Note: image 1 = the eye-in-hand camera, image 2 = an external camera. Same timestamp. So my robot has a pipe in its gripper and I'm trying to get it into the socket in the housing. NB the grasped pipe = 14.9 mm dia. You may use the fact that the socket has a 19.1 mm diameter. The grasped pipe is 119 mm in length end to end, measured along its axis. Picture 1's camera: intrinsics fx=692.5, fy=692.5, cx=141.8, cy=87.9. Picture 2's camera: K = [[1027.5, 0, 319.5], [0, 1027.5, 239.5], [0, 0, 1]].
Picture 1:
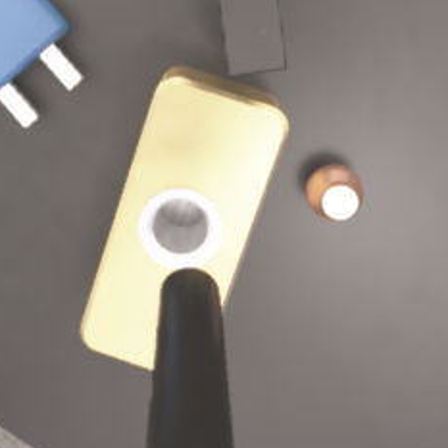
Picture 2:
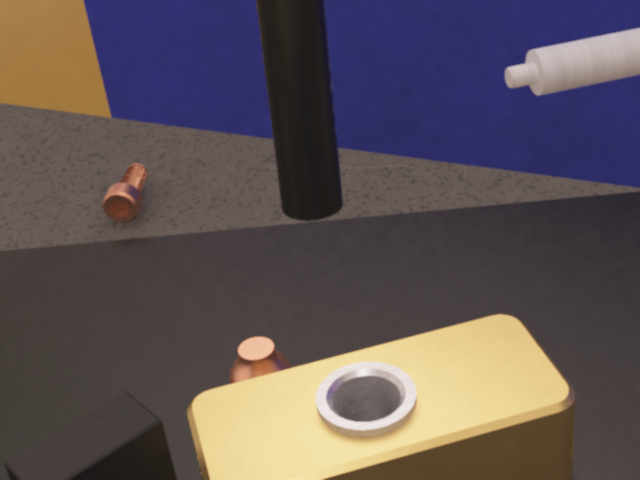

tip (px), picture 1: (189, 295)
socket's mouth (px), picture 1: (180, 229)
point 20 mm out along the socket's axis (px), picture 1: (177, 252)
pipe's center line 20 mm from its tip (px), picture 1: (189, 340)
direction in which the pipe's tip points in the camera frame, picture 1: [0.07, -0.20, 0.98]
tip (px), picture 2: (312, 205)
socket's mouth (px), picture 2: (365, 394)
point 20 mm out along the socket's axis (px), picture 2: (359, 337)
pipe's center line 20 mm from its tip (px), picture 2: (304, 130)
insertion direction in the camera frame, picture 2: [0.11, 0.84, 0.54]
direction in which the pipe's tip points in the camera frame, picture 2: [0.09, 0.86, 0.50]
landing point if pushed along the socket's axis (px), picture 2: (336, 394)
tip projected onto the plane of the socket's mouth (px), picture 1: (195, 212)
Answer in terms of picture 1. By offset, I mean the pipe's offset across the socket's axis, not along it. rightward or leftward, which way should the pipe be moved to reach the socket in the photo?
leftward
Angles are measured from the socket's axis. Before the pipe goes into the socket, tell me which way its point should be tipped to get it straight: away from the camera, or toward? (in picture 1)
Away
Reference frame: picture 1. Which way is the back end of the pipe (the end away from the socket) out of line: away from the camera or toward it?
Away from the camera
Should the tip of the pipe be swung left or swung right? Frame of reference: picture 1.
It should be swung right.
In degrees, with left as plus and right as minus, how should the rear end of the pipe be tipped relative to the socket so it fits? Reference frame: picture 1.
+2°
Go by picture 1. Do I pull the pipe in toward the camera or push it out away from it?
Push it out away from the camera, 6.5 mm.
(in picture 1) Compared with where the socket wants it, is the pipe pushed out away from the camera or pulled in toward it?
Pulled in
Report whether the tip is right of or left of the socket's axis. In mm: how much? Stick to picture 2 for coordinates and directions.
7.8 mm left
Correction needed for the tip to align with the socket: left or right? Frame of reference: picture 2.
right
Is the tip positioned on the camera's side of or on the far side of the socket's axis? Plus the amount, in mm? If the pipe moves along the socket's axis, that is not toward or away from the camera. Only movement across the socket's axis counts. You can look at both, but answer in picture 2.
1.4 mm to the far side
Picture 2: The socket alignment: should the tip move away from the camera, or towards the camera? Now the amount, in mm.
1.4 mm towards
